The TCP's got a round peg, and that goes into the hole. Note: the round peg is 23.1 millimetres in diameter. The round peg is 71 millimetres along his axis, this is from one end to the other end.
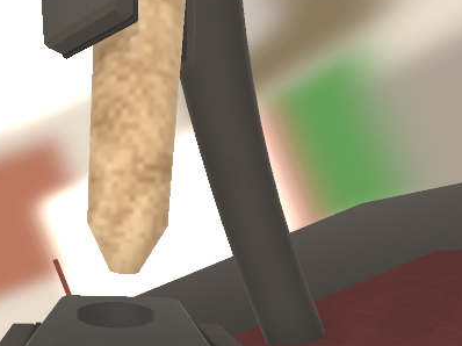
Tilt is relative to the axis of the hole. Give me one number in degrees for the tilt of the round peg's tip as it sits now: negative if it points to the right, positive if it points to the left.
+2°
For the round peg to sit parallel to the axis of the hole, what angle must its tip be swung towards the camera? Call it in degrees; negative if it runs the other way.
2
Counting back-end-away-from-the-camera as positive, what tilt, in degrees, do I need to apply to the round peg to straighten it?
2 degrees
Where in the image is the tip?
(124, 271)
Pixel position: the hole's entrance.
(115, 313)
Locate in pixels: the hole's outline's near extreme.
(114, 328)
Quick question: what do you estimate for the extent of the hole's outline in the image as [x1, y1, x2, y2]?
[75, 301, 156, 328]
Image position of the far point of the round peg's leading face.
(124, 268)
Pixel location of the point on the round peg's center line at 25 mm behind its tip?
(129, 184)
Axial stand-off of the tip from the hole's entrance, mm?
12.0 mm
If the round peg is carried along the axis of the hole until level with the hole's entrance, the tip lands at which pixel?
(123, 310)
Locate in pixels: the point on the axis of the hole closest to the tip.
(115, 272)
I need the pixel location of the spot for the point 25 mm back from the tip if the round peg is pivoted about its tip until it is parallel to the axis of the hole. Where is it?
(125, 184)
